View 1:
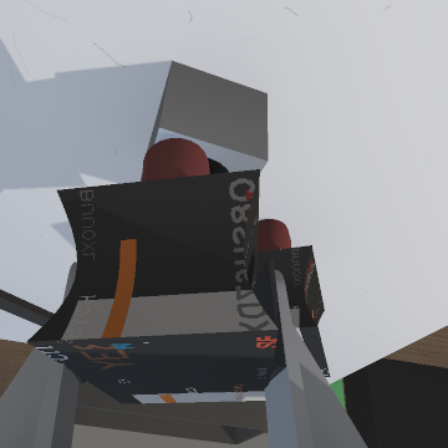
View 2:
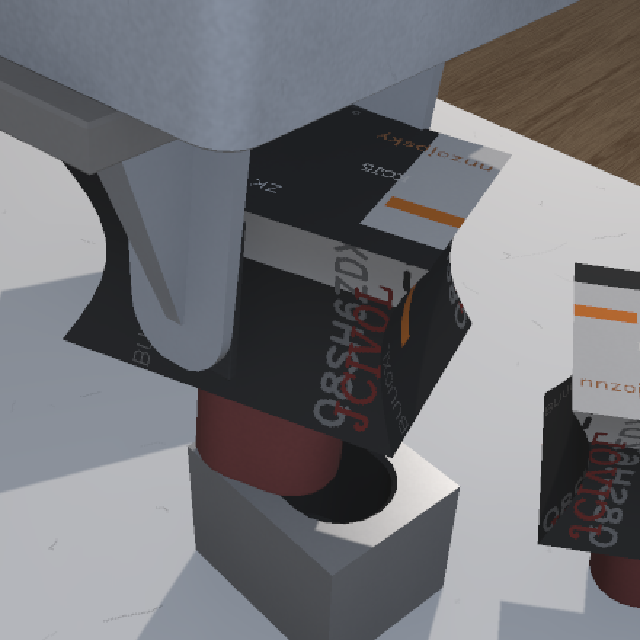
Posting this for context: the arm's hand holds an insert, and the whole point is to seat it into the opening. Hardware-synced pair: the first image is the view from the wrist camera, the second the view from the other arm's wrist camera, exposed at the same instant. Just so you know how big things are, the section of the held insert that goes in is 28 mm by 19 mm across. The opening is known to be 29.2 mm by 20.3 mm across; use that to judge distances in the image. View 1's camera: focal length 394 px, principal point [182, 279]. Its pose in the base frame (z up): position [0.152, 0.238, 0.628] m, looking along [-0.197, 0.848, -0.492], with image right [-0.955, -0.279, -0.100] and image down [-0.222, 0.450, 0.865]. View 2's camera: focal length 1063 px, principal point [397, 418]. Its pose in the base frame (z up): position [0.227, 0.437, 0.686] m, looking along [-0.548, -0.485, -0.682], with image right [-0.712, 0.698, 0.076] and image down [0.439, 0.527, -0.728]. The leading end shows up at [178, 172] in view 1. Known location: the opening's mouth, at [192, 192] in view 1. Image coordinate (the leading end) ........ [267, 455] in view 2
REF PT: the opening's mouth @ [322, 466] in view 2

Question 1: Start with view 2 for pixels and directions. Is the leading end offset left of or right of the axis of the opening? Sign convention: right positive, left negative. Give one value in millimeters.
-10.6

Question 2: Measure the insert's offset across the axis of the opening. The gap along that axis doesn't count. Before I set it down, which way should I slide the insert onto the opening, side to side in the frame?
Right

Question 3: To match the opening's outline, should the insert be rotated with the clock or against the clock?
with

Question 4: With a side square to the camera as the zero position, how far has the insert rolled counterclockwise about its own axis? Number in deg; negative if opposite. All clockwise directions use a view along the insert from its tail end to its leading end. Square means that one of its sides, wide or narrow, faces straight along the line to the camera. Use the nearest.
-22.0

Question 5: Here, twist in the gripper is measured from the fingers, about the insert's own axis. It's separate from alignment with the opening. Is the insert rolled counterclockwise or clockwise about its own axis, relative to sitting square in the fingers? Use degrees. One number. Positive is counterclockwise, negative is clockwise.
+12.8

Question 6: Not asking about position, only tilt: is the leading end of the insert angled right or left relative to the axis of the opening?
Left

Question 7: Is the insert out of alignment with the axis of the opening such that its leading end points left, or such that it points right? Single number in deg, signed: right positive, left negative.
-4.5

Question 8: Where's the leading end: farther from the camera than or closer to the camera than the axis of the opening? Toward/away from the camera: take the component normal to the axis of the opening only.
Farther

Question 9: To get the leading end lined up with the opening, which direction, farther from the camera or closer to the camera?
Closer

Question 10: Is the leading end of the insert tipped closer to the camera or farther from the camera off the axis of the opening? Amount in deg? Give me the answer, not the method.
Closer, 3.7°
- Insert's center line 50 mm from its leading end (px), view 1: [176, 326]
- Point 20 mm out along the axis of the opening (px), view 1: [187, 242]
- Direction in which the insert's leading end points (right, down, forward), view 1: [0.00, -0.88, 0.47]
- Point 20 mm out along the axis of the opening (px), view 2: [326, 387]
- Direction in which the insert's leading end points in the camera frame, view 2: [-0.15, 0.77, 0.62]
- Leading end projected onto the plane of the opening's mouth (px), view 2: [267, 460]
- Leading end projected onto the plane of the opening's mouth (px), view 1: [178, 169]
